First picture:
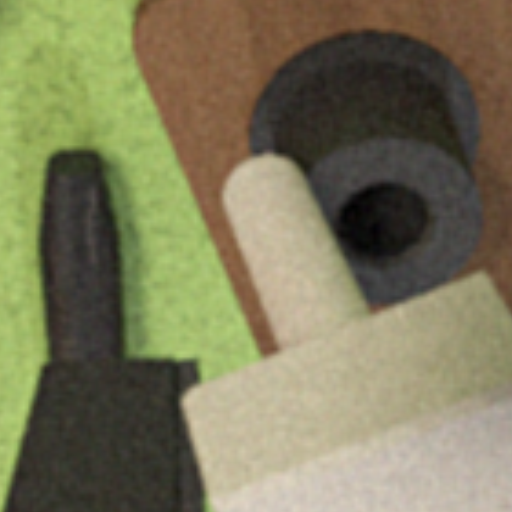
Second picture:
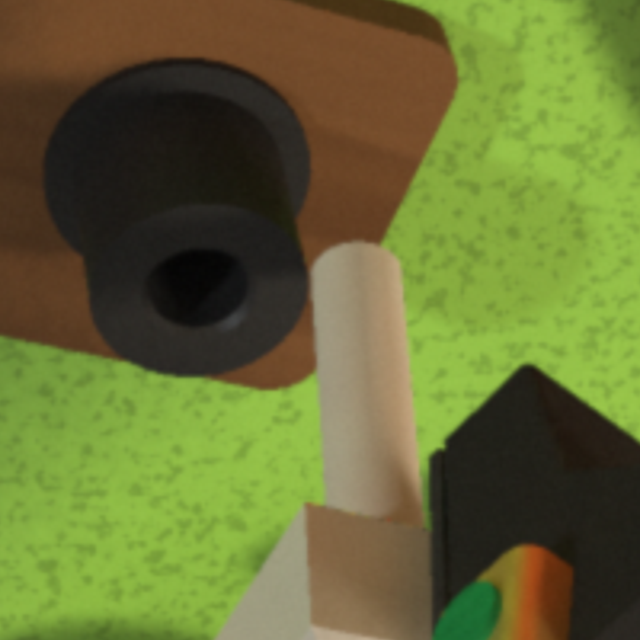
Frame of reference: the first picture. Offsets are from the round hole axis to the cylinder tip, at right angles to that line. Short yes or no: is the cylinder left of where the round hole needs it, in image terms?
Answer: Yes
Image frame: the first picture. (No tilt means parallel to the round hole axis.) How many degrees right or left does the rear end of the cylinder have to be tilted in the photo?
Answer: 10° left.
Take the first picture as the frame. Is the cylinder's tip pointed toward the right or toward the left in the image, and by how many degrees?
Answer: Toward the left, 10°
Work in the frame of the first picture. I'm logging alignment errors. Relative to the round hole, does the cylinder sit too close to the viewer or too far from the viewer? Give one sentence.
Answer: It sits too close to the viewer.
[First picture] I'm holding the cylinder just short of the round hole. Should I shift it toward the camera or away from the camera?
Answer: I should shift it away from the camera.
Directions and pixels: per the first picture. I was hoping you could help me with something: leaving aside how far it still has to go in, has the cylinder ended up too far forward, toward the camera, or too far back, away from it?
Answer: forward
